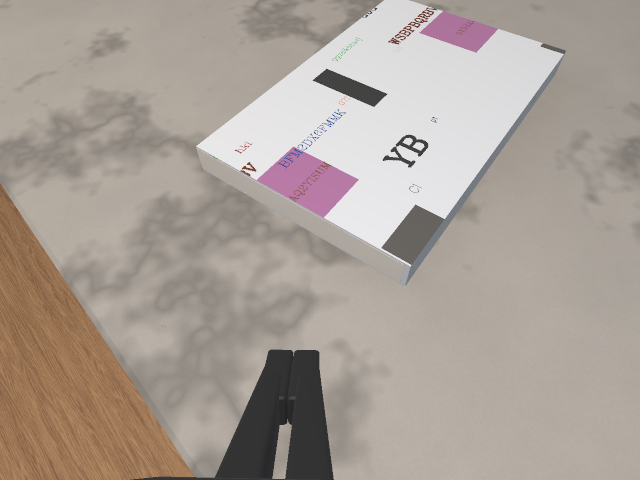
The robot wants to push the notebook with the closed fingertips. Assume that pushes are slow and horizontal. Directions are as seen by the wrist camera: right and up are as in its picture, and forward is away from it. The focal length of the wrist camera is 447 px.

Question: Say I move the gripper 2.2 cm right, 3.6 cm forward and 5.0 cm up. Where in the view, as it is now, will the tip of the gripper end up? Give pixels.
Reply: [358, 202]

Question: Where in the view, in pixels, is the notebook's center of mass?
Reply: [396, 106]

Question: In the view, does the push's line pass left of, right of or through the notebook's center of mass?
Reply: Through it

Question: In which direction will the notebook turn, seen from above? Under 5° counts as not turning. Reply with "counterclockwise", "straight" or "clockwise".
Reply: straight
